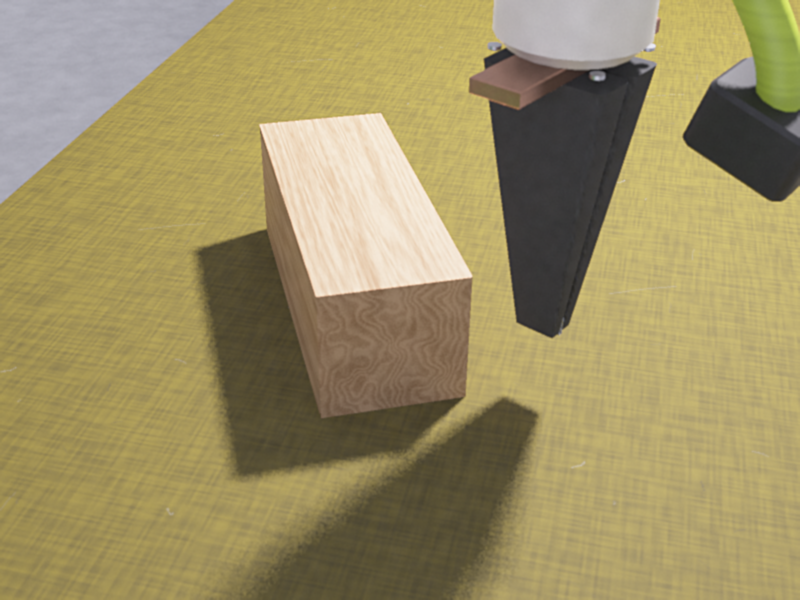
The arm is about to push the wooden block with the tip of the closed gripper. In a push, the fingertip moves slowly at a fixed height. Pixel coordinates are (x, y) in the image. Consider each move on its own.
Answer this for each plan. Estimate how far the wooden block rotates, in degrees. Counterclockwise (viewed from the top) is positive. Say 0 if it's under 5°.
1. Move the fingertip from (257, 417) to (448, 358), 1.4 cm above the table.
30
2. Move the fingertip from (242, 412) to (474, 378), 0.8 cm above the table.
36
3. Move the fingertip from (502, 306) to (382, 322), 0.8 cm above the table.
-25
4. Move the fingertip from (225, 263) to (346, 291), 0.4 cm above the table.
-16
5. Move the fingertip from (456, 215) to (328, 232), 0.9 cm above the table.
27
